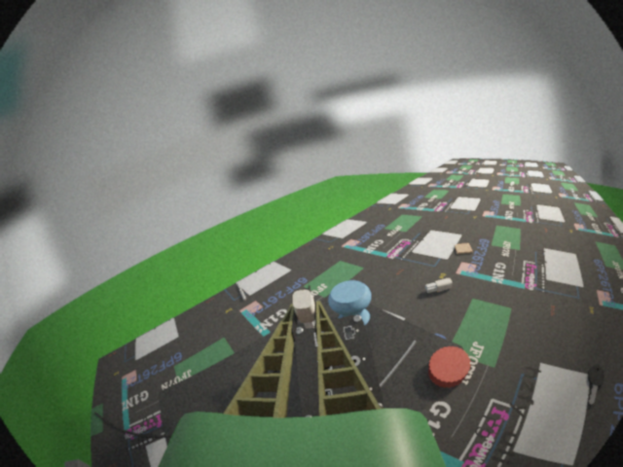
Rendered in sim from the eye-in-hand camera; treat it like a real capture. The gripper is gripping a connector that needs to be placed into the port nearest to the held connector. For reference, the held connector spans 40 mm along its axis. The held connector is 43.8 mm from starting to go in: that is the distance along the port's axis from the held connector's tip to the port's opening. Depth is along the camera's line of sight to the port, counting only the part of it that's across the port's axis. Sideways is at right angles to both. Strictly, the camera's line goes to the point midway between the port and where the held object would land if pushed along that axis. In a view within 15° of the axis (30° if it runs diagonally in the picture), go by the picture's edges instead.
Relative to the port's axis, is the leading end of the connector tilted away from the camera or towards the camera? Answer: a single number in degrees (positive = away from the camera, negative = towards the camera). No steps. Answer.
4
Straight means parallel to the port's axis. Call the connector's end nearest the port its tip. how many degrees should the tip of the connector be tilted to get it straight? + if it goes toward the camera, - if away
+4°
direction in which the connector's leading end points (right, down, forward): [0.11, 0.69, 0.71]
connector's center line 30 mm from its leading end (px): [304, 305]
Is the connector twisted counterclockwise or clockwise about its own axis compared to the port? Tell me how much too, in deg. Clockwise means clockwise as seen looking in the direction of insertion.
clockwise, 3°
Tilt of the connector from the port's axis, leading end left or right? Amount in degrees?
left, 5°
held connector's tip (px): [309, 321]
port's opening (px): [319, 338]
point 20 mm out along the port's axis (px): [315, 331]
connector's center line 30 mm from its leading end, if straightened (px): [299, 304]
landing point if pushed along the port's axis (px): [319, 338]
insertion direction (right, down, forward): [0.22, 0.70, 0.68]
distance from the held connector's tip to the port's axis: 0 mm
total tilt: 6°
